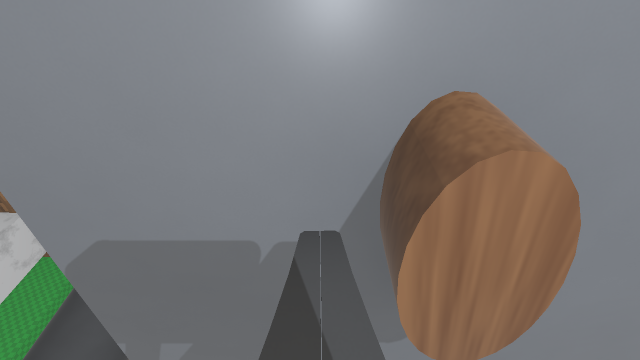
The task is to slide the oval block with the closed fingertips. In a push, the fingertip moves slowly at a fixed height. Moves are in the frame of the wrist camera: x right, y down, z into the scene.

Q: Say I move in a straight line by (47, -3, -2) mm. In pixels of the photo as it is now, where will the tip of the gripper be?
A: (467, 227)

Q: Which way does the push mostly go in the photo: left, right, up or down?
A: right

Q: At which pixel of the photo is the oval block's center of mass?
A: (458, 251)

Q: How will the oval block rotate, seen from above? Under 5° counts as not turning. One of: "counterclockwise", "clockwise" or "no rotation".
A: clockwise

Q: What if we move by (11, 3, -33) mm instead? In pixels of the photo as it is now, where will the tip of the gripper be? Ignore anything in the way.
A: (369, 277)
